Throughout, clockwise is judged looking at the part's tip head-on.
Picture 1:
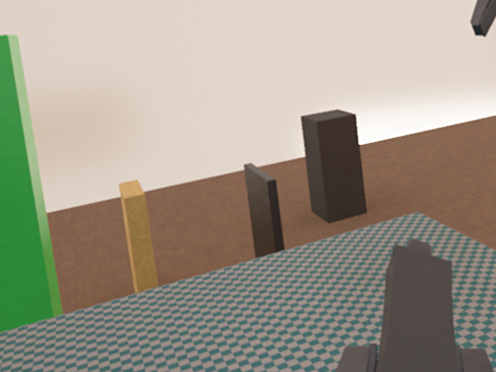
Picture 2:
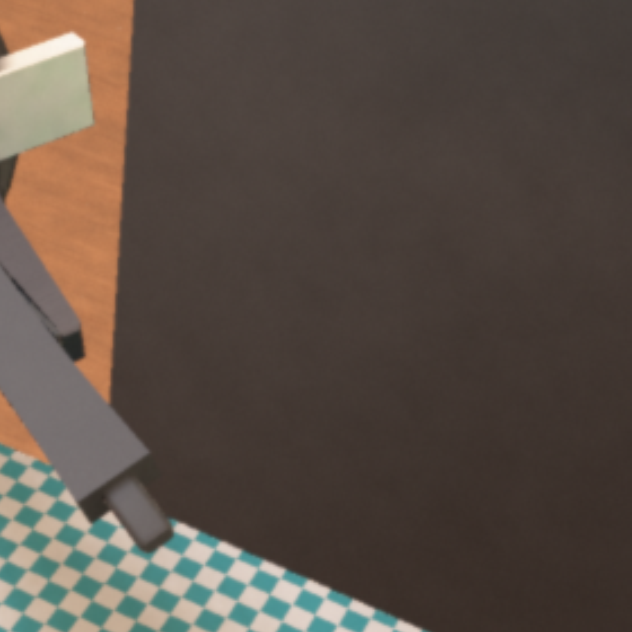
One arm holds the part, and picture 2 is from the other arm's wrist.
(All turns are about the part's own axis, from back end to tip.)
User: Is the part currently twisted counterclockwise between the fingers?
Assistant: yes
